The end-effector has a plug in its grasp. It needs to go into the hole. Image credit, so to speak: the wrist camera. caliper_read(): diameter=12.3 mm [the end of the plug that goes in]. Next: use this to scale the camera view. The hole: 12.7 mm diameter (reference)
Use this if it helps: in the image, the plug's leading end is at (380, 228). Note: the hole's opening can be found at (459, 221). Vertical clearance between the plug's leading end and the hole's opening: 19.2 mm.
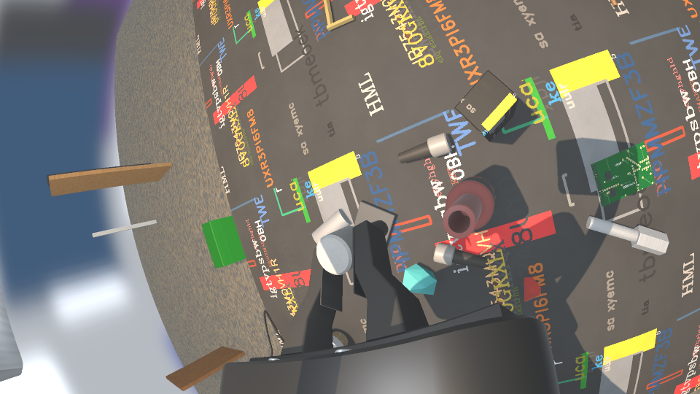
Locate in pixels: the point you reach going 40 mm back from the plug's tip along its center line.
(339, 251)
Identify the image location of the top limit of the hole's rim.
(460, 210)
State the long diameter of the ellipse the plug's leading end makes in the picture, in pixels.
17 px
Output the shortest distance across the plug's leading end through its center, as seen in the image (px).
15 px
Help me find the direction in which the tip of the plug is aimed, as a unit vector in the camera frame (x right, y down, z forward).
[0.52, -0.13, 0.85]
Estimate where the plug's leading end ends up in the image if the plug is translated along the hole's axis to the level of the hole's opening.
(393, 220)
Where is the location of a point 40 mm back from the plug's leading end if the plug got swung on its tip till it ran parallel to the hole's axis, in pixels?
(339, 251)
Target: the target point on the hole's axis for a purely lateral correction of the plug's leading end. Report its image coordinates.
(453, 230)
